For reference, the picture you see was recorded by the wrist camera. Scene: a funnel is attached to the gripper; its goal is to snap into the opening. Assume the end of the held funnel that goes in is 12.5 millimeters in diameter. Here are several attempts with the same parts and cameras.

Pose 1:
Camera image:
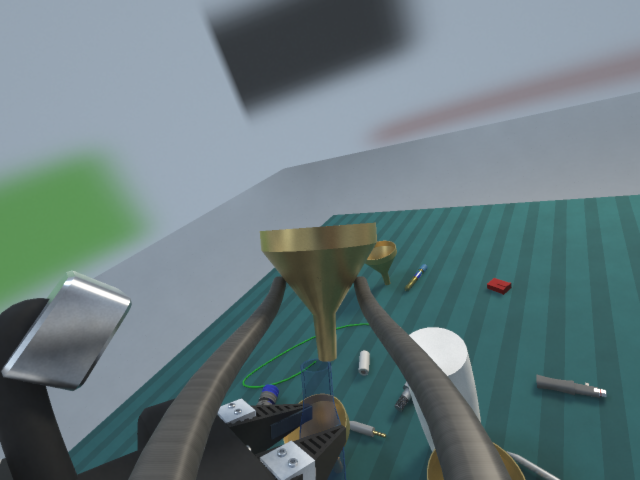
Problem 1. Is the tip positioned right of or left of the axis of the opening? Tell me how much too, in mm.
right, 7 mm

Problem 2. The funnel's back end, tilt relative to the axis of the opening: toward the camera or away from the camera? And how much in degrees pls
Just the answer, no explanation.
0°
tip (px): [327, 357]
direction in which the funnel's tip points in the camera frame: [0.07, 1.00, 0.04]

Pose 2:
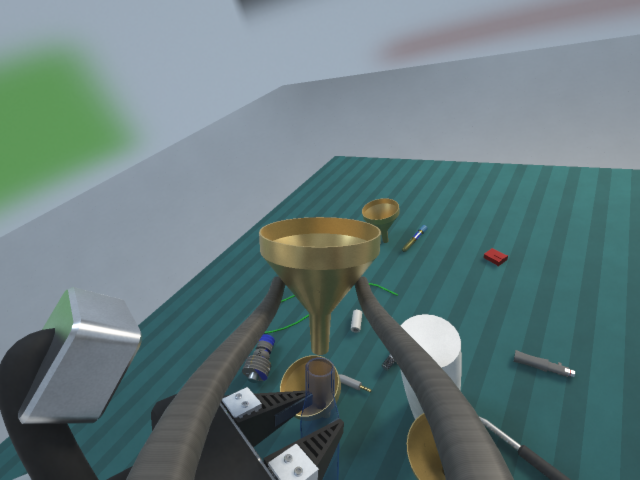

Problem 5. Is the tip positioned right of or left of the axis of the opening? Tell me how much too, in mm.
0 mm

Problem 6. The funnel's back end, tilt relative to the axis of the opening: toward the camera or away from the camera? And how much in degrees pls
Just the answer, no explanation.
0°
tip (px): [320, 349]
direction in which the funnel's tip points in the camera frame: [0.00, 0.96, 0.28]

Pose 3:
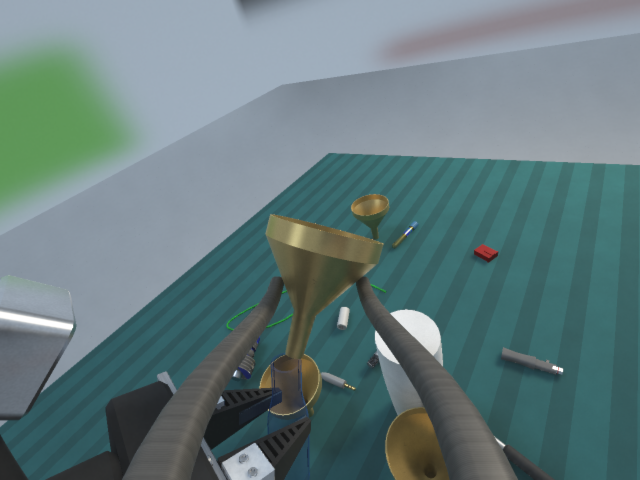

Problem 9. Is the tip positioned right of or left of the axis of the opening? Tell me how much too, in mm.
right, 5 mm

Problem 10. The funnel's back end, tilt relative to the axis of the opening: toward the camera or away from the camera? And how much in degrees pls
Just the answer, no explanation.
away, 9°
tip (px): [294, 354]
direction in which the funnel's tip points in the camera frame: [-0.25, 0.96, 0.08]

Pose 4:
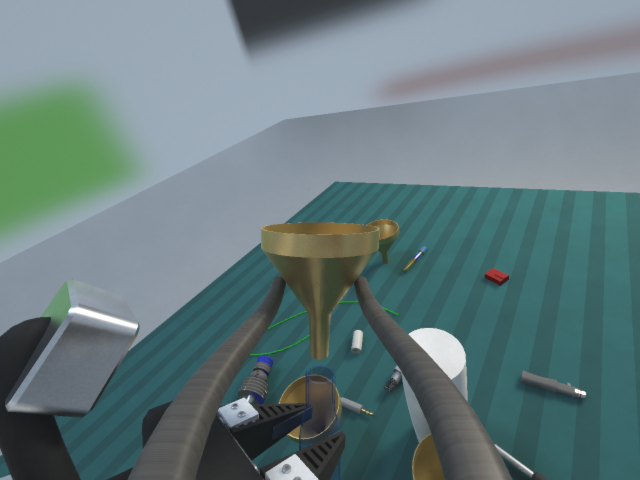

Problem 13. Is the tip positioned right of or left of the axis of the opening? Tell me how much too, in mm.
left, 1 mm

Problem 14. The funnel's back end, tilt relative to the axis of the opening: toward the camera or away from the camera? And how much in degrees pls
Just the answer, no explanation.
away, 2°
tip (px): [319, 354]
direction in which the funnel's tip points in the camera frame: [-0.01, 0.99, 0.14]

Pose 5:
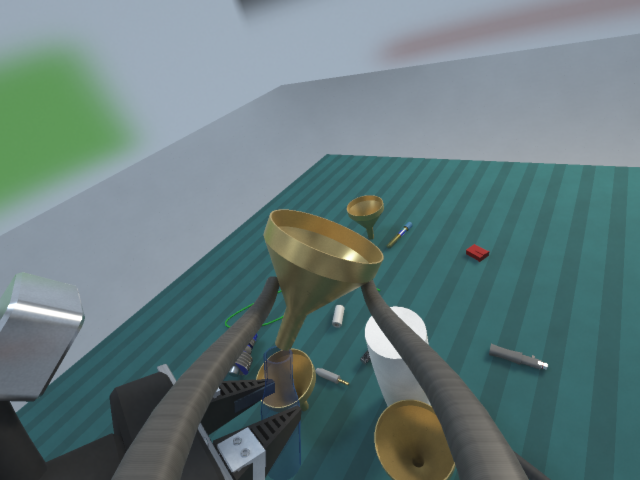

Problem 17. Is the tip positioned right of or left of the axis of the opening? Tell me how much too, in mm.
right, 3 mm

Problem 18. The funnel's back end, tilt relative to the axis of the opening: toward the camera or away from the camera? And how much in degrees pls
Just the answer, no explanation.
toward, 5°
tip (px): [283, 344]
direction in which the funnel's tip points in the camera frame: [-0.35, 0.89, 0.29]

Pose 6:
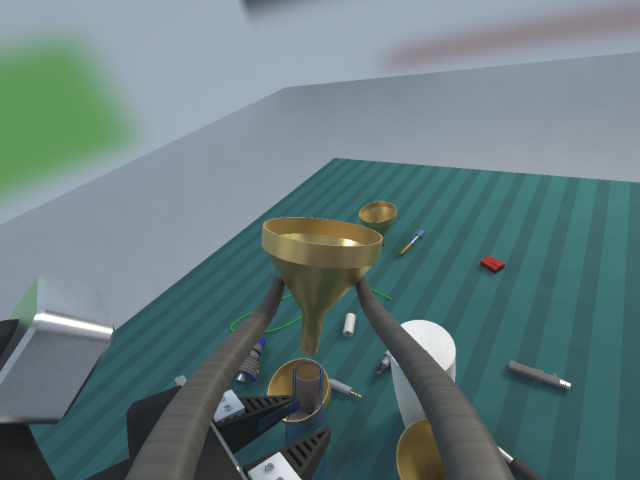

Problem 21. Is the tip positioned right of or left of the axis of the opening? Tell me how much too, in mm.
0 mm

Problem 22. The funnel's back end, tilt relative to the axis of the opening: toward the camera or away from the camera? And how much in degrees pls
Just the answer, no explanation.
away, 1°
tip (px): [308, 350]
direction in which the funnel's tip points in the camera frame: [-0.11, 0.96, 0.25]

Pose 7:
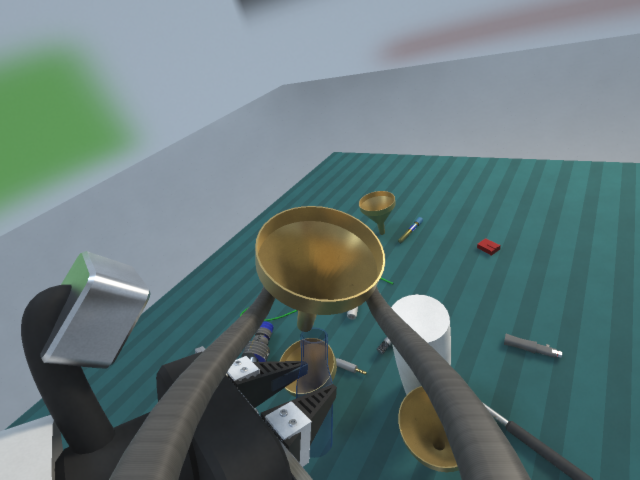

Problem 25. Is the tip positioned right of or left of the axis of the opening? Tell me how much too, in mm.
left, 6 mm

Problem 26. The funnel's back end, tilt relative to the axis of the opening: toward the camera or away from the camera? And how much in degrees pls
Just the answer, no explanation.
toward, 28°
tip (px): [304, 324]
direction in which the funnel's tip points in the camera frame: [-0.14, 0.71, 0.69]

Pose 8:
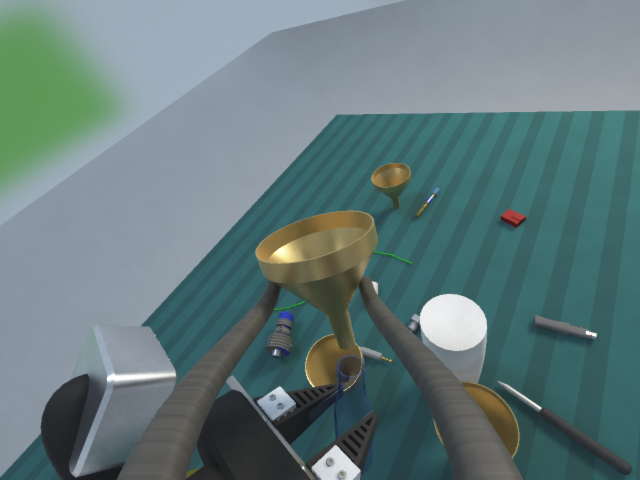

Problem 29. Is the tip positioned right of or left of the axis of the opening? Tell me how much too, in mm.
left, 2 mm

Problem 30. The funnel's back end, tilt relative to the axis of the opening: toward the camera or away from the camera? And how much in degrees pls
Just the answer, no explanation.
away, 2°
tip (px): [346, 343]
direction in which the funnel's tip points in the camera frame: [0.27, 0.90, 0.35]
